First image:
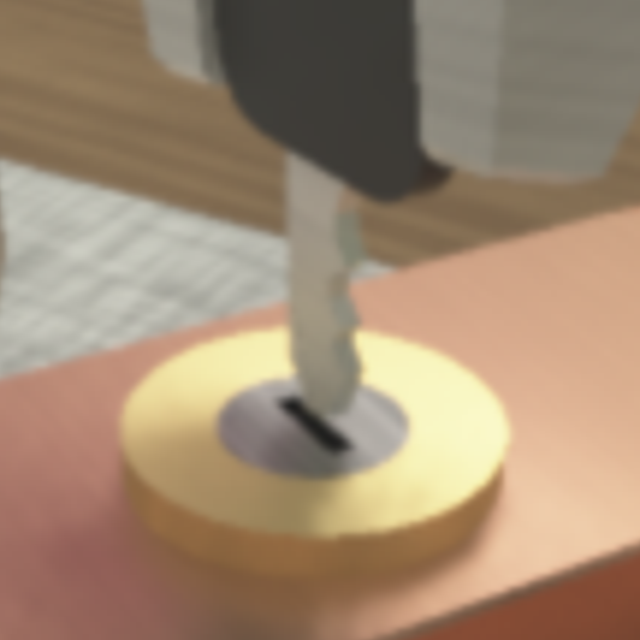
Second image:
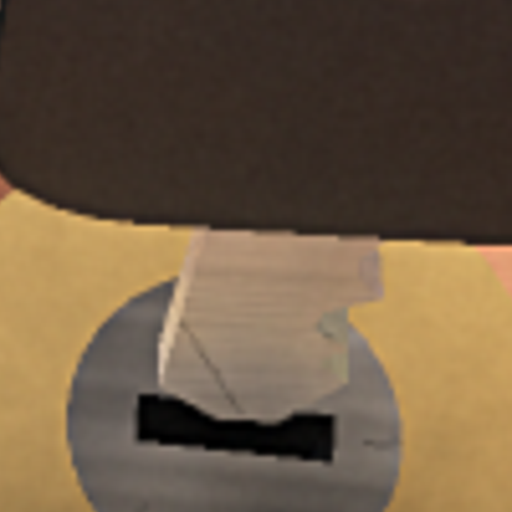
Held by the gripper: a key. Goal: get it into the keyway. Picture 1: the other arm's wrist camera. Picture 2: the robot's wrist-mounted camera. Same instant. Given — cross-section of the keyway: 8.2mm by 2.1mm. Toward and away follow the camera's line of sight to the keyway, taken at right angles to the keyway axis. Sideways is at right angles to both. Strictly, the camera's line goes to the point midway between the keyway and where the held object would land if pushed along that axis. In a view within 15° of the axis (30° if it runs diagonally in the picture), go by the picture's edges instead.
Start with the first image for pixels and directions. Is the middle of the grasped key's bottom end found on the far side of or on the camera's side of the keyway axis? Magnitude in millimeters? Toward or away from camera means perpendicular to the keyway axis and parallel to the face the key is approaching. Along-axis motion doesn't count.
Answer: far side, 0.3 mm
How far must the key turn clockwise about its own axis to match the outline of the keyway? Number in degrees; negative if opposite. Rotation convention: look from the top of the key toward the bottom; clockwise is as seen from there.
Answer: 2.4
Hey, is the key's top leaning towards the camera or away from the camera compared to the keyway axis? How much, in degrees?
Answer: away, 2.8°
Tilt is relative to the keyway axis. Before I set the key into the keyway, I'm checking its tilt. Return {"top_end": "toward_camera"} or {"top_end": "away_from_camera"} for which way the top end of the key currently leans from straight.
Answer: {"top_end": "away_from_camera"}
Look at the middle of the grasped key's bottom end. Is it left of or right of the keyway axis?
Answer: right
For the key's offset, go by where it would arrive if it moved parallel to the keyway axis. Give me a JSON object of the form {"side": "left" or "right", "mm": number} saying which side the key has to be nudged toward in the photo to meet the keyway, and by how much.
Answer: {"side": "left", "mm": 0.9}
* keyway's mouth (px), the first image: [314, 424]
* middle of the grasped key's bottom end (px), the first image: [327, 410]
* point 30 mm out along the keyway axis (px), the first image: [321, 25]
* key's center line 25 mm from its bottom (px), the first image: [331, 74]
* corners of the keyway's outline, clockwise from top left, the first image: [272, 401], [297, 394], [357, 448], [331, 456]
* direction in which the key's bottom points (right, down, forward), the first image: [-0.04, 0.87, 0.50]
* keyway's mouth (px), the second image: [235, 428]
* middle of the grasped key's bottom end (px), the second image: [247, 399]
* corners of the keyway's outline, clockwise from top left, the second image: [137, 393], [335, 415], [333, 463], [134, 442]
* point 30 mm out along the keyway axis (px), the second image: [398, 112]
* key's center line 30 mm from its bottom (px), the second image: [374, 54]
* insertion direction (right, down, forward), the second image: [-0.19, 0.37, 0.91]
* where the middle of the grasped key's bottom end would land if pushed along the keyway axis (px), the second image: [242, 409]
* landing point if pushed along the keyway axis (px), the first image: [327, 422]
